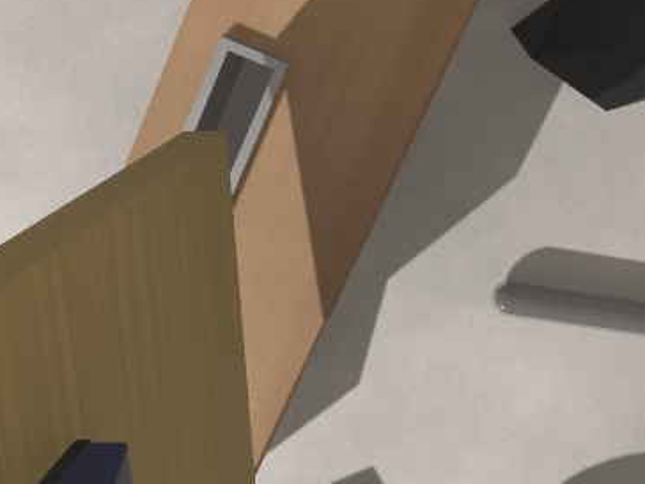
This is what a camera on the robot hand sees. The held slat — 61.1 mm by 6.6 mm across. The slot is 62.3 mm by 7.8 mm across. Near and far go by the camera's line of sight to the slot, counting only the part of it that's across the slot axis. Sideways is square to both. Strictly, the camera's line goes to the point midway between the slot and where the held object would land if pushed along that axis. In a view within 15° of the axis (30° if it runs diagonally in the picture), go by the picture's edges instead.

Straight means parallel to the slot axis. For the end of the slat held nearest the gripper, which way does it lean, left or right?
left

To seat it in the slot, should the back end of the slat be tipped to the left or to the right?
right

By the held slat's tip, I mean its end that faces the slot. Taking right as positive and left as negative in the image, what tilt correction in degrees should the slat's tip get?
-8°

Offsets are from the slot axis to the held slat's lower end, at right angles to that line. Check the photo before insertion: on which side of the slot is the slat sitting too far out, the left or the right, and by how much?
The right, 12.8 mm

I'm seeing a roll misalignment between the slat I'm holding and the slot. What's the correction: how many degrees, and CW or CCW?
26° CW

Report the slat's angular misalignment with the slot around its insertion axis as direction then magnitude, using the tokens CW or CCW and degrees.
CCW 26

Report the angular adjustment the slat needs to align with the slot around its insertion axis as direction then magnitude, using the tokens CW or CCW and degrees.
CW 26

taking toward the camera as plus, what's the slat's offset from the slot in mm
-5.2 mm
